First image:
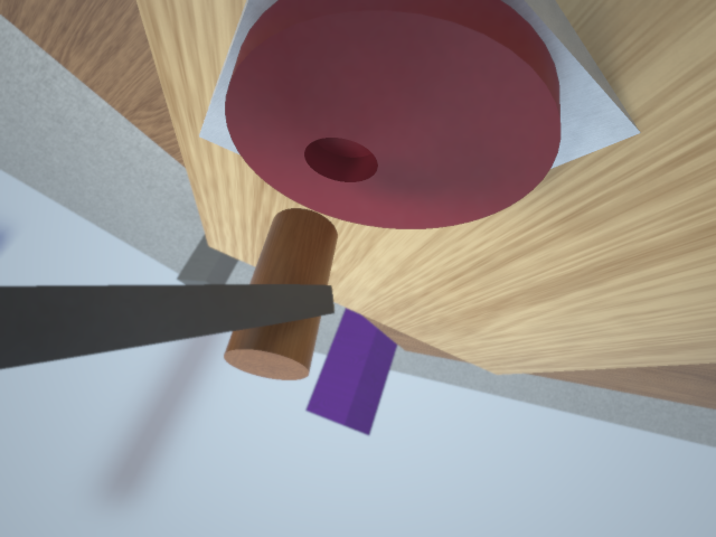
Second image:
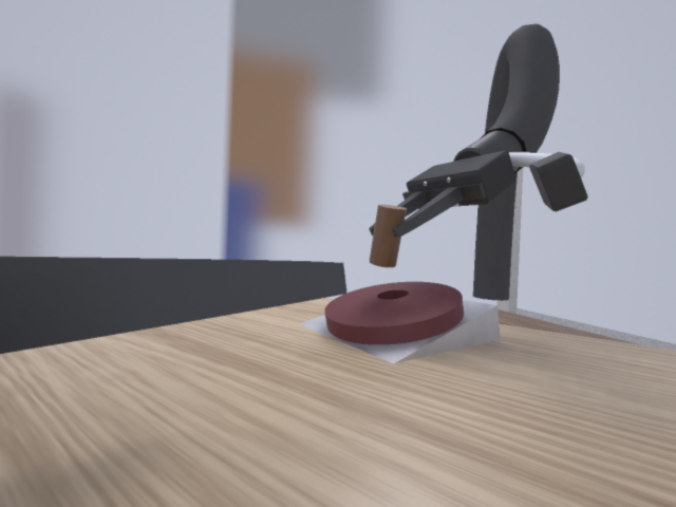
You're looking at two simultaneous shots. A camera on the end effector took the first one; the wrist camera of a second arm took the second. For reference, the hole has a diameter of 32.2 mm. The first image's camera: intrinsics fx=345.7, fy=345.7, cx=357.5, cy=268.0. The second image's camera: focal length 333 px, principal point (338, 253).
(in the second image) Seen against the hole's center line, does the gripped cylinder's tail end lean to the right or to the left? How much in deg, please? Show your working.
Tip at (382, 263)
50 mm back along its center line: (390, 216)
If it were straight, that would be at (375, 216)
The difference has a component of 14.5 px to the right
At about 0.99 px/mm, that's 14.5 / 0.99 = 14.6 mm
Its tail end leans asin(14.6 / 50) = 17° that way, so its tip points to the left
So: 17 deg right
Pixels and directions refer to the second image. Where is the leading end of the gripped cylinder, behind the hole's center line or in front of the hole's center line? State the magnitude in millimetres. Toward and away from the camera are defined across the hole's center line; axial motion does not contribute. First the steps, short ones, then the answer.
The second image: tip at (382, 263), hole at (392, 294)
The first image: tip at (305, 231), hole at (341, 162)
Let g be the gap along the axis, d the offset away from the second image's camera, and s the offset to the right in the second image
s ≈ -6.0 mm
In the second image it looks 33.2 mm out along the axis: 0.96 g + 0.29 d = 33.2
In the first image it looks -9.8 mm across the axis (right is positive): -0.92 d - 0.38 s = -9.8
Solving: g = 30.6 mm, d = 13.1 mm
So: 13.1 mm behind
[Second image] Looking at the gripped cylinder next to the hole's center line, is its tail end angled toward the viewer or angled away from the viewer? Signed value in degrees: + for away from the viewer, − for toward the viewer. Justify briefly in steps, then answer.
If it were straight, the gripped cylinder would be seen about 79° from end-on
It's seen about 74° from end-on
Its tail end leans 79 - 74 = 5° toward the viewer, so its tip points away from the viewer
So: -5
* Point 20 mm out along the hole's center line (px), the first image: (333, 203)
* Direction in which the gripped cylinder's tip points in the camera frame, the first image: [0.13, -0.81, 0.57]
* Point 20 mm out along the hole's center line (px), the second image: (390, 275)
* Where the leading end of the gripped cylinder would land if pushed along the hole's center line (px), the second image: (386, 291)
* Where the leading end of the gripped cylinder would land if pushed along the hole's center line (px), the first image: (317, 170)
